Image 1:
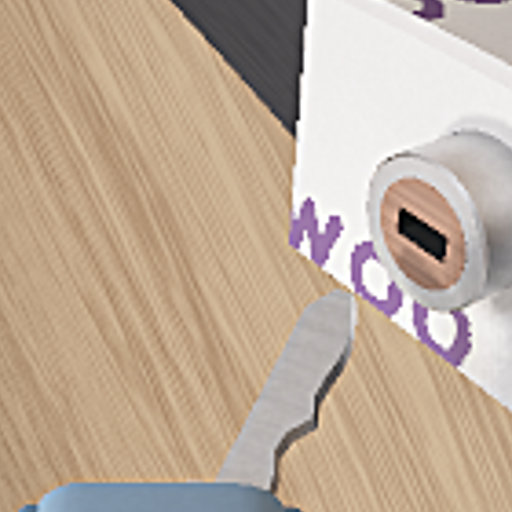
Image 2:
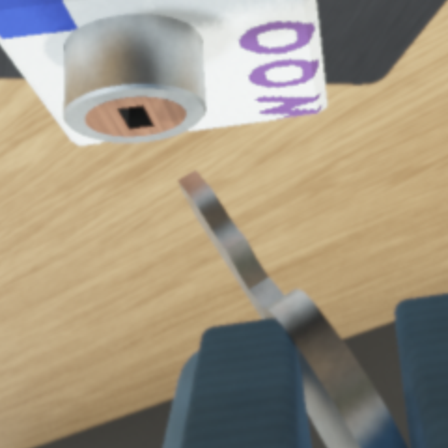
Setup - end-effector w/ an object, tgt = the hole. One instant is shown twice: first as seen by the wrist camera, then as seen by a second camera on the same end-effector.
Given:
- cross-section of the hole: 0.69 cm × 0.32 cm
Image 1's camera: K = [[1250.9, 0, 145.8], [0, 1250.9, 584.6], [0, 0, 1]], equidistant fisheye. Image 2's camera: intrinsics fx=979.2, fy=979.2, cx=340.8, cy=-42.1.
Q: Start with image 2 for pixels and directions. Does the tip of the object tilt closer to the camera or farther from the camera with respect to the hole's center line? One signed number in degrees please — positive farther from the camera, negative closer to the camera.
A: +27.6

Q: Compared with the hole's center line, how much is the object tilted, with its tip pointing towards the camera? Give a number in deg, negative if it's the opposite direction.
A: -27.6

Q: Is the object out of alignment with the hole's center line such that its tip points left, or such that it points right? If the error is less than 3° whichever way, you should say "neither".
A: Left

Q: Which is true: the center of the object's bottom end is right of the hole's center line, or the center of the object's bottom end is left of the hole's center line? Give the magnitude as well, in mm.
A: Right, 5.9 mm
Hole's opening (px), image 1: [422, 234]
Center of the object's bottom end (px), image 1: [346, 297]
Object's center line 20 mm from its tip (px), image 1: [260, 466]
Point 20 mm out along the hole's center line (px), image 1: [270, 300]
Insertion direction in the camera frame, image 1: [0.81, -0.45, 0.37]
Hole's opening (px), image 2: [136, 117]
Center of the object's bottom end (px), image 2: [188, 179]
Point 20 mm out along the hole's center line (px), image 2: [139, 285]
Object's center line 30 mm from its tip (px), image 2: [317, 372]
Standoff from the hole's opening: 8.1 mm
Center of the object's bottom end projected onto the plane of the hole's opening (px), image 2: [185, 116]
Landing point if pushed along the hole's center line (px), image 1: [403, 272]

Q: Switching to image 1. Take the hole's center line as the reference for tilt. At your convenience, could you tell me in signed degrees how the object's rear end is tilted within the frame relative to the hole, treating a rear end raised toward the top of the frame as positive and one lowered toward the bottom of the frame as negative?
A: -34.1°

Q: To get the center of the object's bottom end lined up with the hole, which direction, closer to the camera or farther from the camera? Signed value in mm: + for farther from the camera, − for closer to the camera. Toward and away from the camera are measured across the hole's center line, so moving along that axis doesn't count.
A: -5.2
